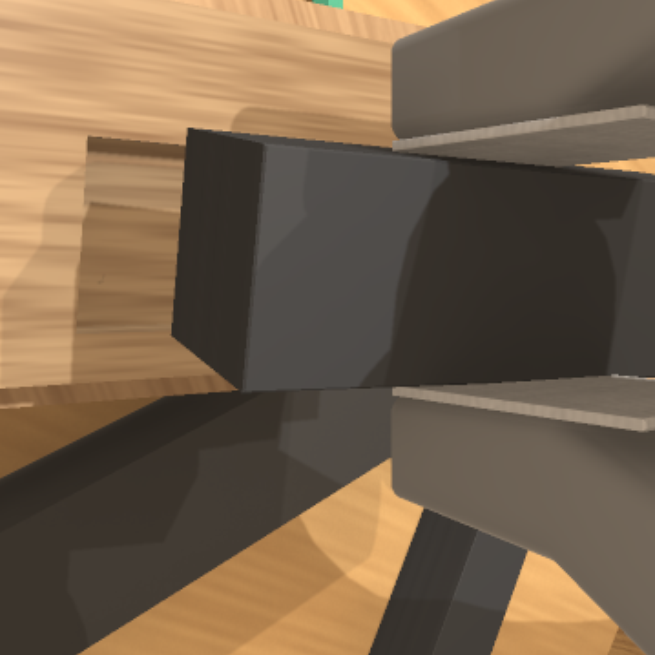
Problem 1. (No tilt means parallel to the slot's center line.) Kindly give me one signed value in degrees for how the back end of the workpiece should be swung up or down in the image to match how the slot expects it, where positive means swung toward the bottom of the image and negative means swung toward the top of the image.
-4°
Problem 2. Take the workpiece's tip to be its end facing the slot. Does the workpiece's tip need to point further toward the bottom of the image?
Yes
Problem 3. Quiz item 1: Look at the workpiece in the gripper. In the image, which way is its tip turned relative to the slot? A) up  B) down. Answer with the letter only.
A
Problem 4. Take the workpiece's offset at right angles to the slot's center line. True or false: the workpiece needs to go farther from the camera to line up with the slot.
False
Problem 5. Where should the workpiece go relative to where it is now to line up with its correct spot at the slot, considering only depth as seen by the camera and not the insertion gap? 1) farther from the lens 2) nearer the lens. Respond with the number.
2
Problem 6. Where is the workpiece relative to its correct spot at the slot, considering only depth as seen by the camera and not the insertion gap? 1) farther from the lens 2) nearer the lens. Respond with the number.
1
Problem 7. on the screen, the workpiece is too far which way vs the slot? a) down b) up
b
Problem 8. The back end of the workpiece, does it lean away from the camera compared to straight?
No
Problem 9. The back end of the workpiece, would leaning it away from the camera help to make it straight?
Yes
